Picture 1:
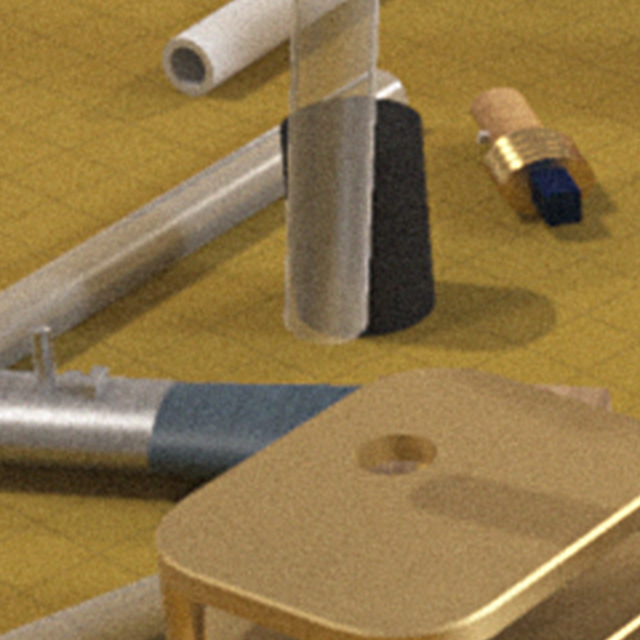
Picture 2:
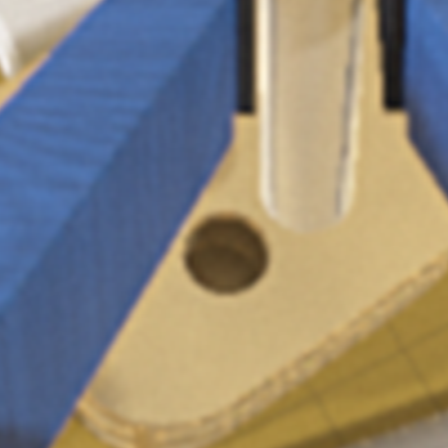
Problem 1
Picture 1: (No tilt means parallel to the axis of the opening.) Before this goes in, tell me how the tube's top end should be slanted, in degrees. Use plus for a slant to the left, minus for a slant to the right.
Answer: +6°

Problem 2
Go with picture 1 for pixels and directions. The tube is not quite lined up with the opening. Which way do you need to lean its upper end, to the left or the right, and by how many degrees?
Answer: To the left, 6°

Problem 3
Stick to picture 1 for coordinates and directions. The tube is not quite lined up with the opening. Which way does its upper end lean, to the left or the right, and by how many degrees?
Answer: To the right, 6°

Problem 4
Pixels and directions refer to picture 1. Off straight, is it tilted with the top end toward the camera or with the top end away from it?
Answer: Top toward

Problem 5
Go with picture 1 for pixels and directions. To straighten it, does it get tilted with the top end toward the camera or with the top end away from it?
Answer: Top away

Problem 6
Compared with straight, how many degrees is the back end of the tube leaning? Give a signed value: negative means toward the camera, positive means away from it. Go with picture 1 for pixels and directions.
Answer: -10°

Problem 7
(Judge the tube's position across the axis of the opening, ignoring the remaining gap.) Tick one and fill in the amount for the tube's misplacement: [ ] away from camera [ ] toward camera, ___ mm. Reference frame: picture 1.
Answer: Toward camera, 4.1 mm

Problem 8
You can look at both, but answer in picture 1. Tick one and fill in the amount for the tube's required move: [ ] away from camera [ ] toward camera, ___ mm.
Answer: Away from camera, 4.1 mm

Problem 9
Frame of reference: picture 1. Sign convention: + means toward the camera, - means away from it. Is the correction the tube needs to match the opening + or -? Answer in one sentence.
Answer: The correction is -.

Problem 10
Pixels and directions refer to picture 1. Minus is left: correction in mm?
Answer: 7.1 mm

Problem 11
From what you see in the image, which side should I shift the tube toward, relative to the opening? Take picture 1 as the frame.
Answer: The right

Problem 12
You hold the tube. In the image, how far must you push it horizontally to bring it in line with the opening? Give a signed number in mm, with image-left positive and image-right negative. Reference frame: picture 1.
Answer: -7.1 mm
